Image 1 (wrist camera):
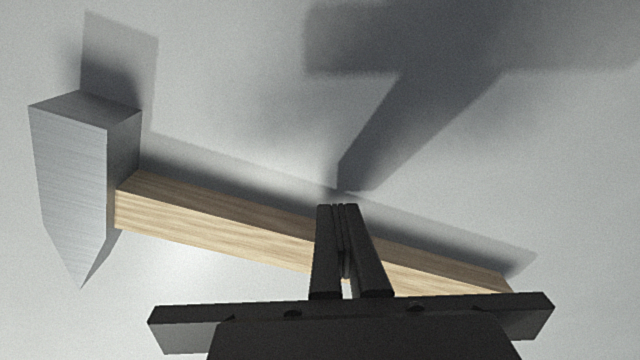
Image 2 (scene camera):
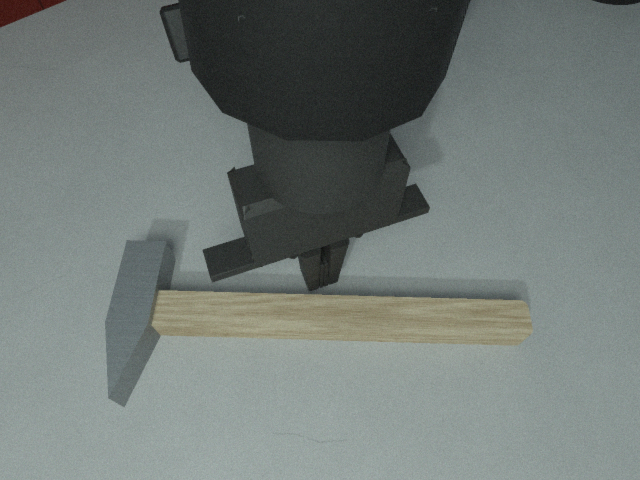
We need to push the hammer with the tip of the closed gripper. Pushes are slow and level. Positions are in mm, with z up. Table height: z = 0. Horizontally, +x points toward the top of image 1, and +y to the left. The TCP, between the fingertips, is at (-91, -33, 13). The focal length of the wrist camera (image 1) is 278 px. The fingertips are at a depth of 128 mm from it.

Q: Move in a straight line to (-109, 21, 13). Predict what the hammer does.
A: It slides, and turns clockwise by about 30° (seen from above).
